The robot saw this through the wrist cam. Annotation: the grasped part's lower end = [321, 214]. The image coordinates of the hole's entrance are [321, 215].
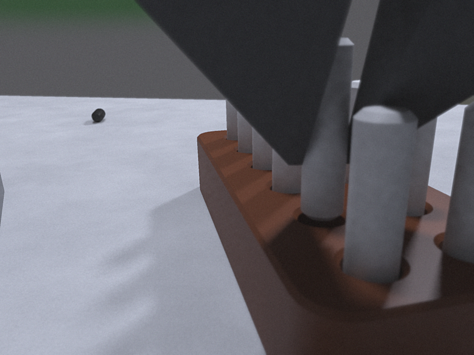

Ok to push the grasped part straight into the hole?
Yes. It's lined up and straight, so slide it straight in.
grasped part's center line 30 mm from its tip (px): [326, 99]
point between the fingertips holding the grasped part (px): [322, 158]
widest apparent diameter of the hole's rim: 48 px
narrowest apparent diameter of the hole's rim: 19 px
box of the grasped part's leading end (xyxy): [306, 208, 336, 220]
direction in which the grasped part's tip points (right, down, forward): [0.03, 0.95, 0.32]
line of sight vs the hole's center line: 66°
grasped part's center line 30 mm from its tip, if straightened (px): [326, 99]
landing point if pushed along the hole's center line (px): [321, 215]
